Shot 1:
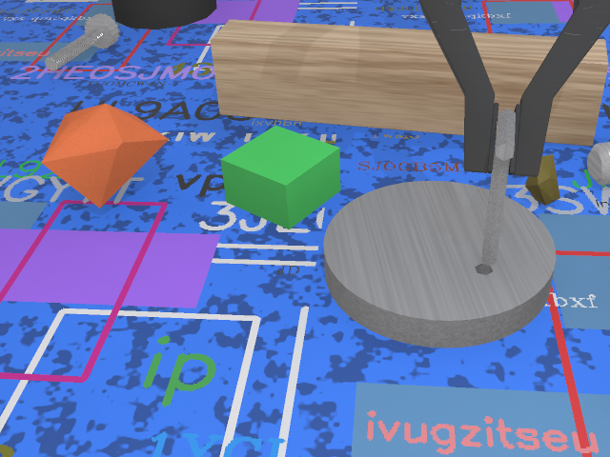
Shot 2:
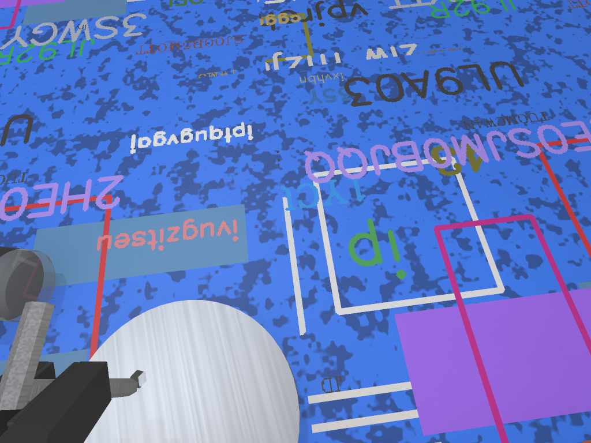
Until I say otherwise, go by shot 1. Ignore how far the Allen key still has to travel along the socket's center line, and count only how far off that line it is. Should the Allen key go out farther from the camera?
No
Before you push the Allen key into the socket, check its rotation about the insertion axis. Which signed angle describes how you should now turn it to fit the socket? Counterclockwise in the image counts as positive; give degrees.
+18°
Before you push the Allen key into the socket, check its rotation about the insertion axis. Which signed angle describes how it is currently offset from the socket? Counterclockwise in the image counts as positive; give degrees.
-18°
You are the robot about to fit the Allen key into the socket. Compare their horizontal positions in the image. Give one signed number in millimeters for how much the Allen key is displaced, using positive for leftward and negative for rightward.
-1 mm
